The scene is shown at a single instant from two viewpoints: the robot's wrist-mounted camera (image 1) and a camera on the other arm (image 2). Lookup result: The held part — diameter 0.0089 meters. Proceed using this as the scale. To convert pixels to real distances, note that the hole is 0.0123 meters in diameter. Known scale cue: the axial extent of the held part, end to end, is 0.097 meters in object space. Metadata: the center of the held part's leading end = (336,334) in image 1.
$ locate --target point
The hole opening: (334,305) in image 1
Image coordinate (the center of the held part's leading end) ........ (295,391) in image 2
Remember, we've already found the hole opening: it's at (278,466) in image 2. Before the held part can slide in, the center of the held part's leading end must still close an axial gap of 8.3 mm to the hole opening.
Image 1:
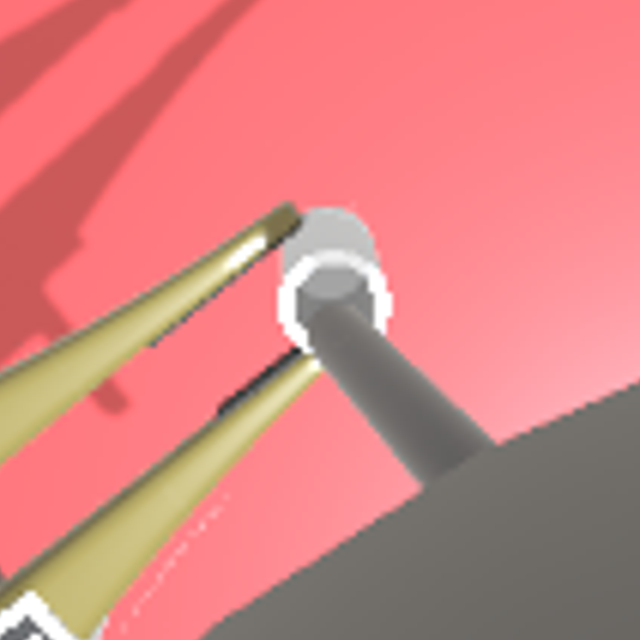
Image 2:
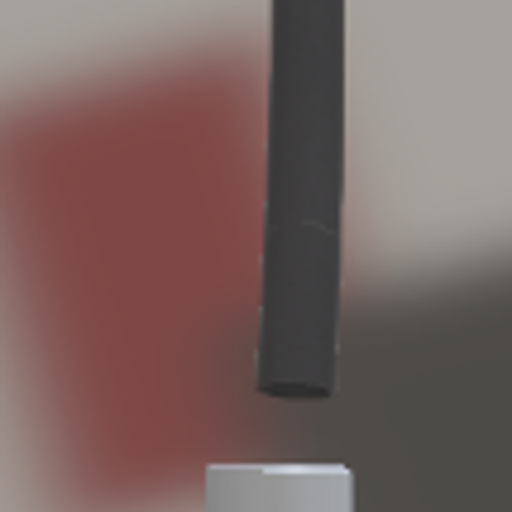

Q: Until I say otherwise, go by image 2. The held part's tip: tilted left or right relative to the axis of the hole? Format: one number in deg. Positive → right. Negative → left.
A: -3
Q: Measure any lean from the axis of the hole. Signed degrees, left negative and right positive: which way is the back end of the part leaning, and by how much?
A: +3°
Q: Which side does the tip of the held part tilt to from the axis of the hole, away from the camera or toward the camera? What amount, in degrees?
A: Toward, 9°
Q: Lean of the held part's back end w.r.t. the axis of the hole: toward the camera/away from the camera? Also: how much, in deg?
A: Away, 9°
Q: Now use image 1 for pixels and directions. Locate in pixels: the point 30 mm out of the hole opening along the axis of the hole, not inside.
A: (341,361)
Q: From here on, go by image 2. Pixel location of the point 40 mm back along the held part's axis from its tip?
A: (307,66)
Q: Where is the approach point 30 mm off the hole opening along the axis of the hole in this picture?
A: (277,199)
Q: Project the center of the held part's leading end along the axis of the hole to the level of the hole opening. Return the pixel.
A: (295,466)
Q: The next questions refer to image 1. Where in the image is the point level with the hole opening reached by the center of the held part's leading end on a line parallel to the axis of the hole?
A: (334,320)
